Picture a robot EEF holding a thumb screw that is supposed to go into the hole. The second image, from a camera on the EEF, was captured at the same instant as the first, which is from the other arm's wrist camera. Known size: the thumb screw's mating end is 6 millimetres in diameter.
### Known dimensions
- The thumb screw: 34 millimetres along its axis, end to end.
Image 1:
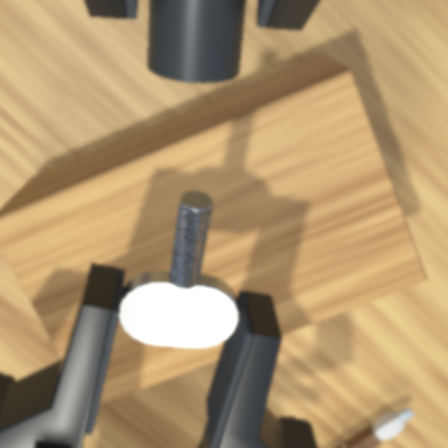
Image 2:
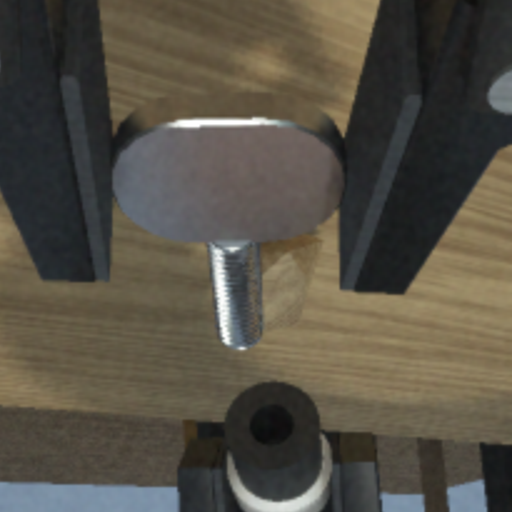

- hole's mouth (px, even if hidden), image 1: [193, 68]
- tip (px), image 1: [196, 199]
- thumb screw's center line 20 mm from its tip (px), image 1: [182, 286]
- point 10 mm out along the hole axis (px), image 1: [189, 128]
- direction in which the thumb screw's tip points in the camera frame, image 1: [0.15, -0.83, -0.53]
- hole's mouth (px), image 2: [271, 425]
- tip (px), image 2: [239, 330]
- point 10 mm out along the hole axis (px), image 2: [266, 395]
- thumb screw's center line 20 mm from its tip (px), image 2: [231, 217]
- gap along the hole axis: 24.0 mm
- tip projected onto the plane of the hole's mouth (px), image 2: [258, 411]
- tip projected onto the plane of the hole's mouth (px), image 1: [206, 64]
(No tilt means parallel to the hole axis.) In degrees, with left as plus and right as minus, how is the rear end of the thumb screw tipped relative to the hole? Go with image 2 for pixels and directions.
-5°
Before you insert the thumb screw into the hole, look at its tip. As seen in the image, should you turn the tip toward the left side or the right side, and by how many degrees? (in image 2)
The right side, 5 degrees
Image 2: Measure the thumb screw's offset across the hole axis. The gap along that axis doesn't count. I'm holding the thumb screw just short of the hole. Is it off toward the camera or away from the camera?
It's off away from the camera.
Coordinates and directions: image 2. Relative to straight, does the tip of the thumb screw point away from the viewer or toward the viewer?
toward
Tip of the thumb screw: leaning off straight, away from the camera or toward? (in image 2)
Toward
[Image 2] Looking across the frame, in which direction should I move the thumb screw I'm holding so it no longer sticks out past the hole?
To the right.
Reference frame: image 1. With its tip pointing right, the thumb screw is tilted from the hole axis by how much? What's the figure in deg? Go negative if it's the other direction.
+4
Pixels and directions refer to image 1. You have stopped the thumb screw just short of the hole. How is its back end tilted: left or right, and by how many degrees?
Left, 4°
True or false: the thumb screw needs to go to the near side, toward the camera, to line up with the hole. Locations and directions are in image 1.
True
